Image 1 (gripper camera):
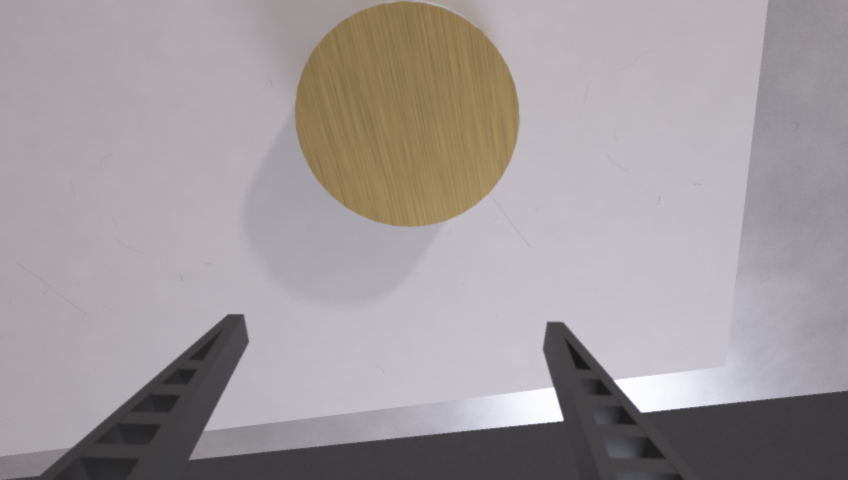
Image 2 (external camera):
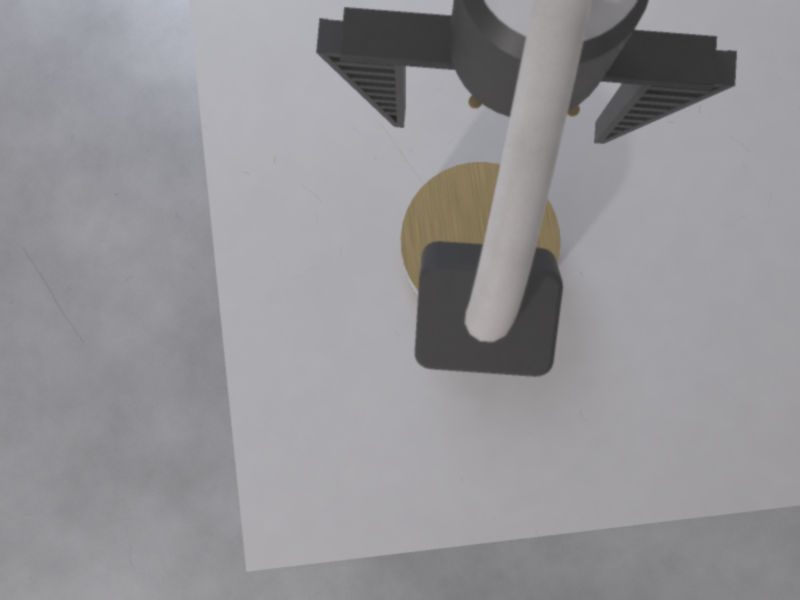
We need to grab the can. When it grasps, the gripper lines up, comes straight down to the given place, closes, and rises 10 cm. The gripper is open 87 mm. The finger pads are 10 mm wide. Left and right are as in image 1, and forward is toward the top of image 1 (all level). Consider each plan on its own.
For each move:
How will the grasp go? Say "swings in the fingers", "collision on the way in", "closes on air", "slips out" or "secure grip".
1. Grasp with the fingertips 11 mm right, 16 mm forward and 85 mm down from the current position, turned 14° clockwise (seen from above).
collision on the way in
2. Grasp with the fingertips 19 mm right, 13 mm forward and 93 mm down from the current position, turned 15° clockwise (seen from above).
collision on the way in
